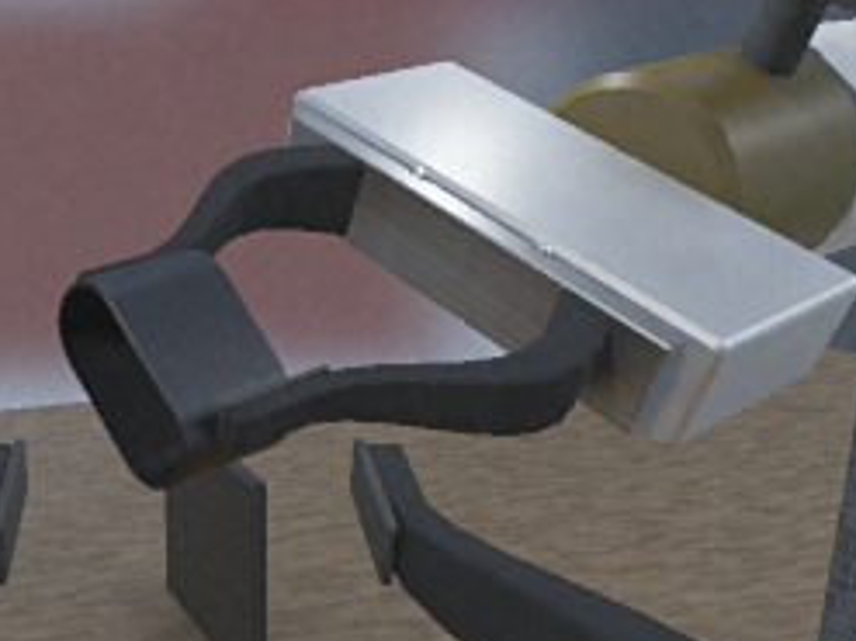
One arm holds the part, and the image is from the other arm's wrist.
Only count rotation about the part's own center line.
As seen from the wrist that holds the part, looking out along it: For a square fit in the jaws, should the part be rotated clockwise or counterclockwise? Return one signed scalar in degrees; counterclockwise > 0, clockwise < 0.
-26
